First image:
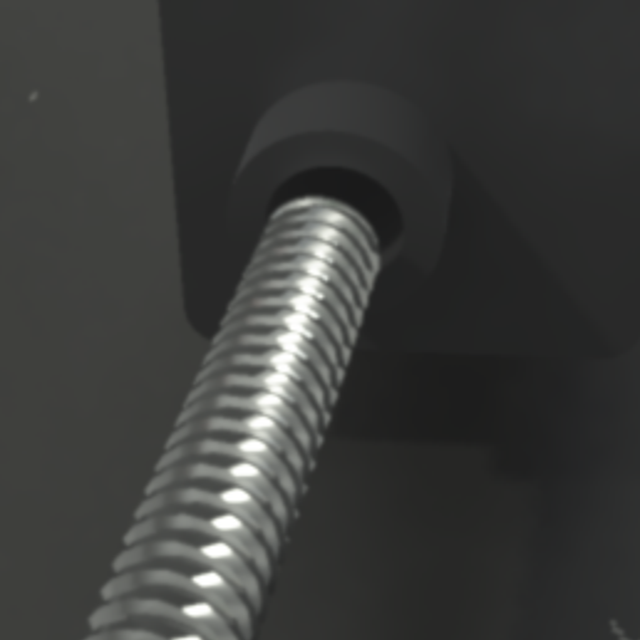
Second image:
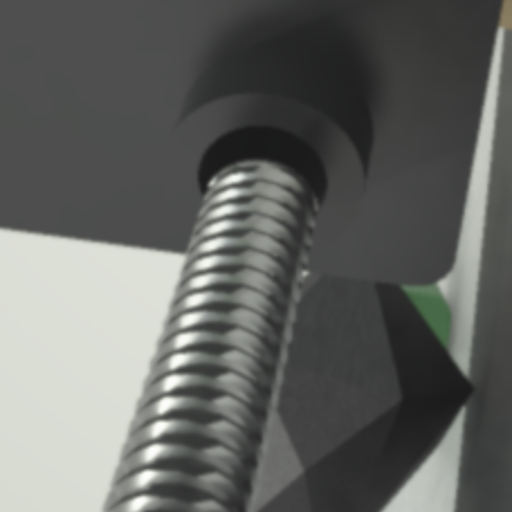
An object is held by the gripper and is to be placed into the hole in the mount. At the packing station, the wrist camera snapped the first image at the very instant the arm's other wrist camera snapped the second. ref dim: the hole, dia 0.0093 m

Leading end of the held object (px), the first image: (322, 245)
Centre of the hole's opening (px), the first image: (334, 226)
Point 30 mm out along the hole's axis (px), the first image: (225, 617)
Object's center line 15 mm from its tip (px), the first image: (257, 413)
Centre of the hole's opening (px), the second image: (262, 180)
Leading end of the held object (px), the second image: (262, 201)
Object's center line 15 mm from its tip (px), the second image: (217, 367)
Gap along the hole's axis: 2 mm
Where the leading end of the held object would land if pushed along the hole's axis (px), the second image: (266, 187)
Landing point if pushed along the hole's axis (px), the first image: (327, 229)
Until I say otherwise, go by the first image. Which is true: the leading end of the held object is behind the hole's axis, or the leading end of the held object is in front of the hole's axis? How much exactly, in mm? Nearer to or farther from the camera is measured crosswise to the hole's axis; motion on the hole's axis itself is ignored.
0 mm
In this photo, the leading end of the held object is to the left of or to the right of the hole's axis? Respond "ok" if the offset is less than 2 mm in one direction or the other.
ok
